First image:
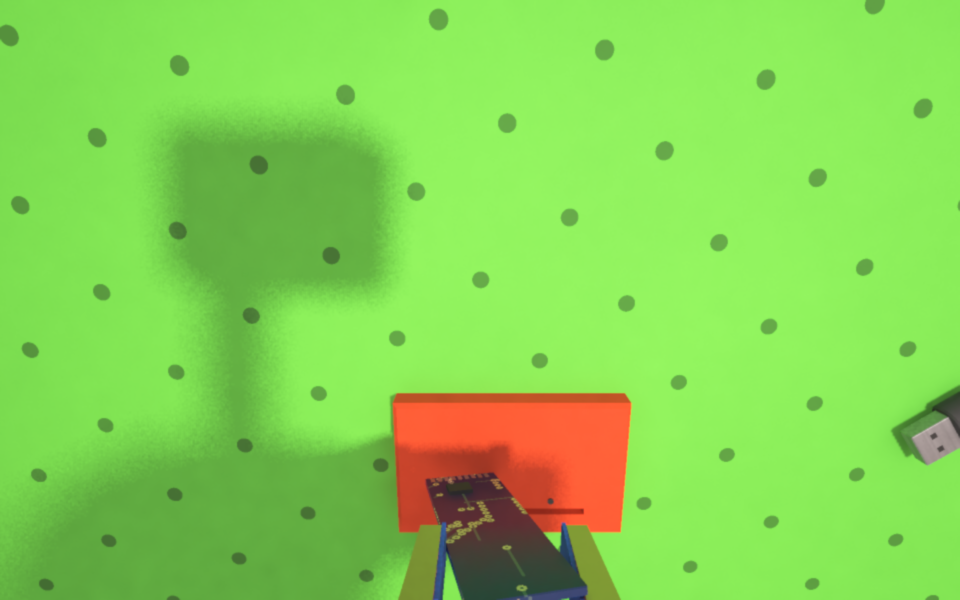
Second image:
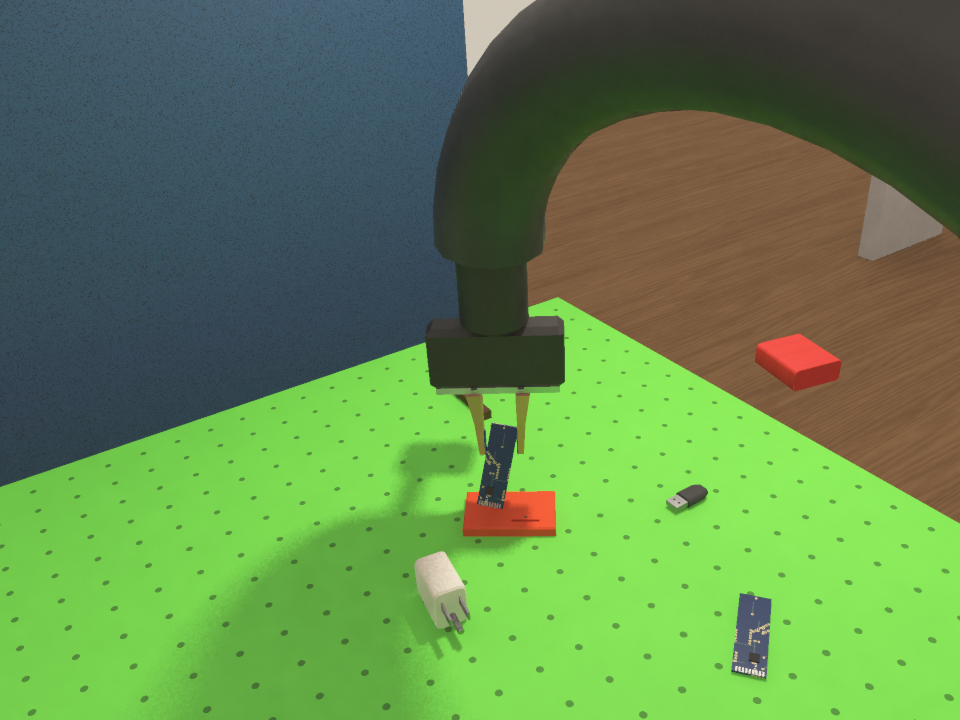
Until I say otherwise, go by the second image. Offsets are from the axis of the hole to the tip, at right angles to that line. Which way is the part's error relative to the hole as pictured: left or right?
Left
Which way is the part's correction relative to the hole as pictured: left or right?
Right
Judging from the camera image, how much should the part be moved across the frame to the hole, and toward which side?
26.9 mm toward the right
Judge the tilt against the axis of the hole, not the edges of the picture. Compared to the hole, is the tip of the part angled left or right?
Left.
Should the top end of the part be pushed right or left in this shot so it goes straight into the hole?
Left.
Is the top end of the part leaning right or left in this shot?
Right.
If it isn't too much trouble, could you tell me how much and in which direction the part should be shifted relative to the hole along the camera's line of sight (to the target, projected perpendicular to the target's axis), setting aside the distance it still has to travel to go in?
15.6 mm toward the camera
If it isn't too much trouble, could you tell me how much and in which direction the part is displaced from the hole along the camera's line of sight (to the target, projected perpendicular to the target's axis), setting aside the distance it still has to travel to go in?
15.6 mm away from the camera
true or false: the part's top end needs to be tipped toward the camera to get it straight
true
